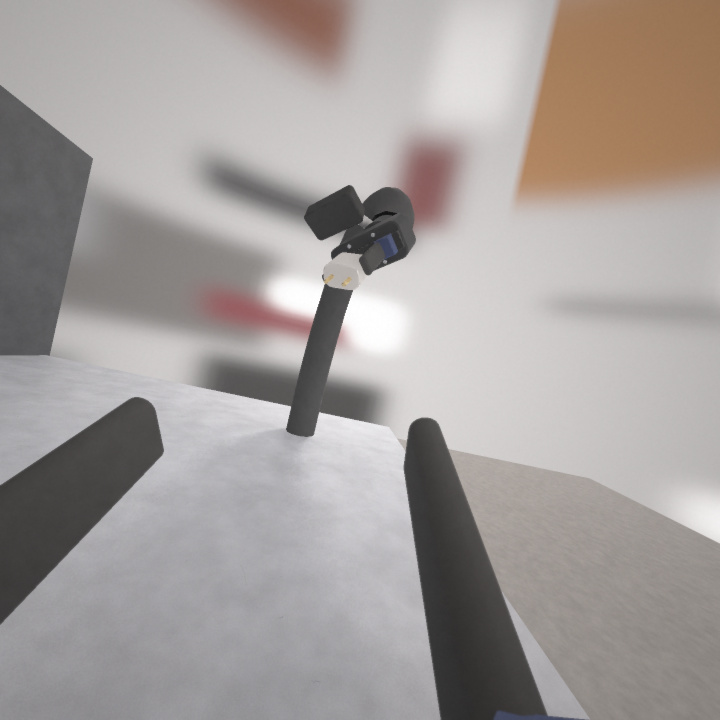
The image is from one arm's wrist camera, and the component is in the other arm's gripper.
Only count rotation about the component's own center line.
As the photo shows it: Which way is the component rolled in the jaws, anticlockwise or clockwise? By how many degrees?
clockwise, 29.4°
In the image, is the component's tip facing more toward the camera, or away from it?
toward
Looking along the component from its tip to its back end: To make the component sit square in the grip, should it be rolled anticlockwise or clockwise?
anticlockwise
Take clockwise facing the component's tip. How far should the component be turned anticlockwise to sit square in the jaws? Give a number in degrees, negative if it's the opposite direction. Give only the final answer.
29.4
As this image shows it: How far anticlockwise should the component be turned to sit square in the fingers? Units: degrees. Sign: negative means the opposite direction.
29.4
